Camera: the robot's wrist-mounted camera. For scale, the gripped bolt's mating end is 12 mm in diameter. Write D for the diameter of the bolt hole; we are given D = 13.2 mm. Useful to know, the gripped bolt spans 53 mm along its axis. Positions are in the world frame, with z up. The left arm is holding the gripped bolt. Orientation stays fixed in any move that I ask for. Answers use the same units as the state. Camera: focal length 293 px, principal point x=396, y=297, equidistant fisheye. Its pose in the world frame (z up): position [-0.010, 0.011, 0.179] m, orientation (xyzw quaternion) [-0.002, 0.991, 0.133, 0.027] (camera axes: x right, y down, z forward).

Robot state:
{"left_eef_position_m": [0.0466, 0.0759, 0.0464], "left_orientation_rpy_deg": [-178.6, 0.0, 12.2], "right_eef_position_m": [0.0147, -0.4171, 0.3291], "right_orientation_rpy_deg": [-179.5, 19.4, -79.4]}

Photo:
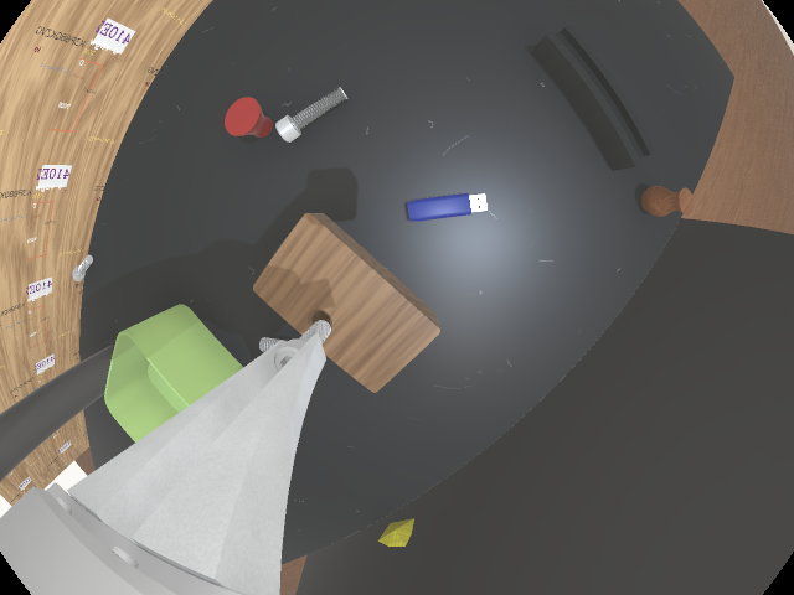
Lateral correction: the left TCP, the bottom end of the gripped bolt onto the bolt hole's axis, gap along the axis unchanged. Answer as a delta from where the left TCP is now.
[0.0041, -0.0016, 0.0000]
